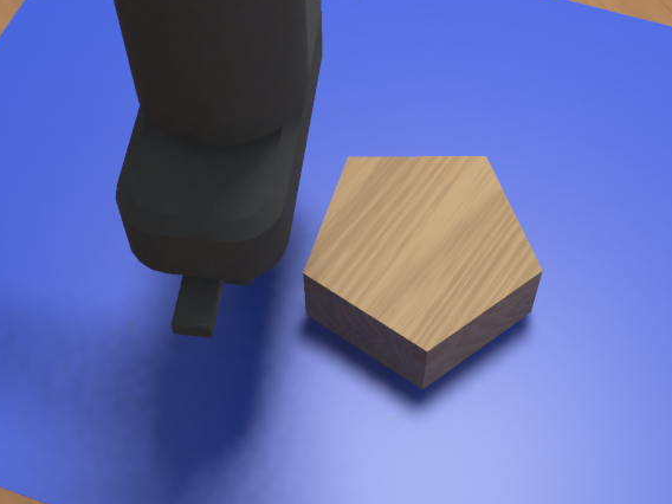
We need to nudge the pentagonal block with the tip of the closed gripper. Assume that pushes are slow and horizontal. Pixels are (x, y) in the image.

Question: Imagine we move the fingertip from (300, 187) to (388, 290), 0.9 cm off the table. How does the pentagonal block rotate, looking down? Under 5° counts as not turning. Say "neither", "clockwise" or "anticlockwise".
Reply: anticlockwise
